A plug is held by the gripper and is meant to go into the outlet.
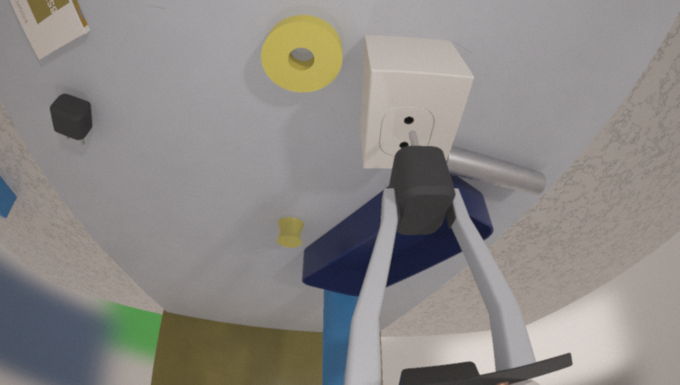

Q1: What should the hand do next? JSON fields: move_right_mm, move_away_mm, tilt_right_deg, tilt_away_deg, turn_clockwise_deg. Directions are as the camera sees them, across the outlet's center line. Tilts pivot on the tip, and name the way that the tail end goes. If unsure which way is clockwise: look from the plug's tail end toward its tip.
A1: {"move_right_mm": -0.1, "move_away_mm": 0.3, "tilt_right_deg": 0, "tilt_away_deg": 0, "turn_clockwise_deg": 0}
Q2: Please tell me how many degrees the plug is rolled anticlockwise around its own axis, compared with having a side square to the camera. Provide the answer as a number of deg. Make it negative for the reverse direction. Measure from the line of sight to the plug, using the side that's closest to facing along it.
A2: -19
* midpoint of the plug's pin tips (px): (409, 145)
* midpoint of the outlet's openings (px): (406, 133)
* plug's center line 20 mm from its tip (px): (415, 173)
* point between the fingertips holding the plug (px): (420, 194)
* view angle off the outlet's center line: 42 deg
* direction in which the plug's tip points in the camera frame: [0.00, -0.79, 0.61]
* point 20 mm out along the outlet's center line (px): (411, 158)
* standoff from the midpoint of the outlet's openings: 10.9 mm
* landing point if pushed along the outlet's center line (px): (406, 132)
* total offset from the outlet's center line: 0.3 mm
